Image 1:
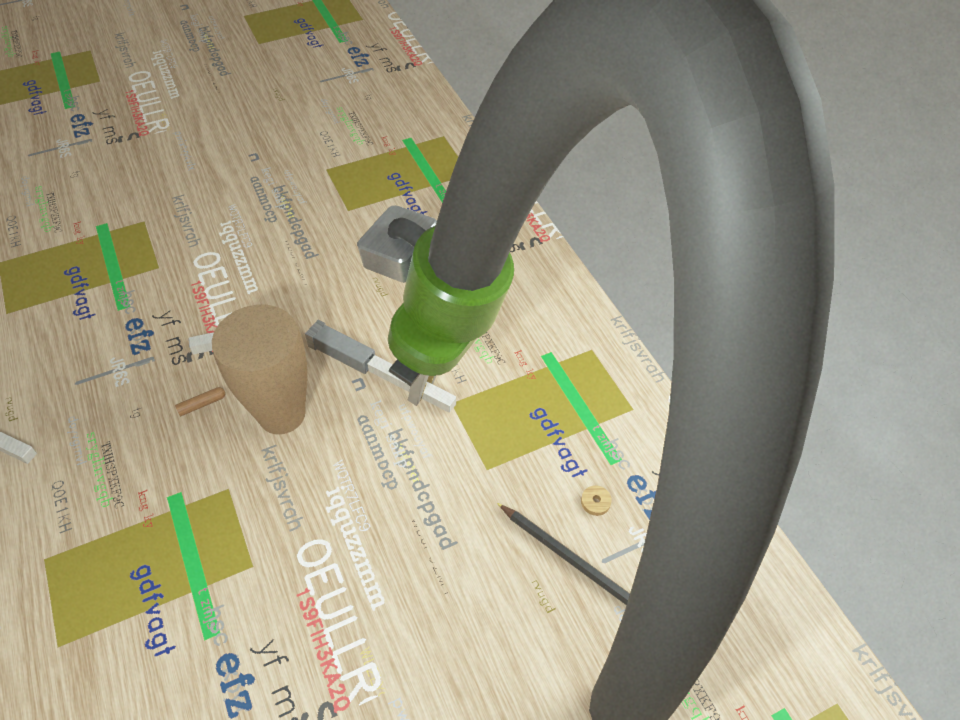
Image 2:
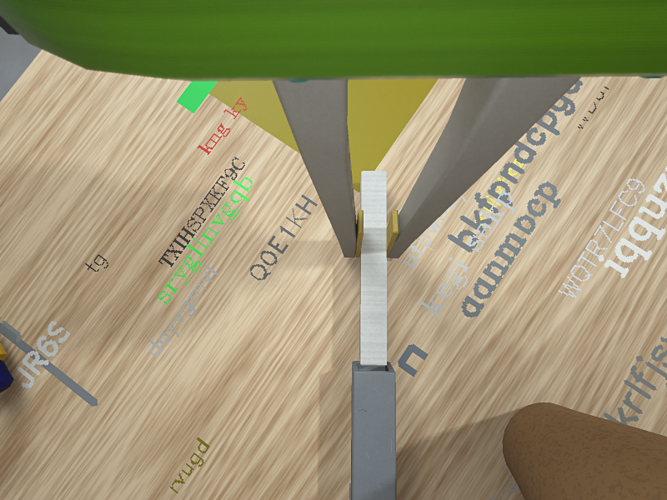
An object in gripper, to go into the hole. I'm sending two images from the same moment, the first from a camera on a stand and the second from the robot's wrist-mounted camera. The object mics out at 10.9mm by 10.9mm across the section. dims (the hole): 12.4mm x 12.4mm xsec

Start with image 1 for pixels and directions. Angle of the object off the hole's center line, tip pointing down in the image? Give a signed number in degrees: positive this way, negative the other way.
0

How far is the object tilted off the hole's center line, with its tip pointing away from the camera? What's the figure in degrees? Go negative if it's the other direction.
0

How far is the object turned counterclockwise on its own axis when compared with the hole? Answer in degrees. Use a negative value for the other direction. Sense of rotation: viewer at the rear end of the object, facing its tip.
0

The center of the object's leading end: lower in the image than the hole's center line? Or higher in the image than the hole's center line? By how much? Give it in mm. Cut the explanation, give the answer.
0.0 mm

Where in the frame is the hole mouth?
(369, 362)

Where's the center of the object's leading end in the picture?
(371, 363)

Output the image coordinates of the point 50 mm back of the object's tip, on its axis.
(419, 387)

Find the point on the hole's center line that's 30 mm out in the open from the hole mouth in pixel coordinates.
(398, 377)

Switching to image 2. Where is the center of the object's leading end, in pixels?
(372, 362)

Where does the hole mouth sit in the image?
(372, 366)

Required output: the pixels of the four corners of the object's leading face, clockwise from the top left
(360, 359), (382, 360), (385, 366), (362, 365)

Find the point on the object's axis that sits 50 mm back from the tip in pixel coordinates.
(372, 247)

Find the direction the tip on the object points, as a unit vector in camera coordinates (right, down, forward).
[-0.01, 1.00, -0.09]

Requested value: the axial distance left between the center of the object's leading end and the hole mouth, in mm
1.5 mm

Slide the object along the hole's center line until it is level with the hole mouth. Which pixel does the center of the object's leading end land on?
(372, 366)

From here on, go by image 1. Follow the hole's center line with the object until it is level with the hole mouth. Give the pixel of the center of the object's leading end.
(369, 362)
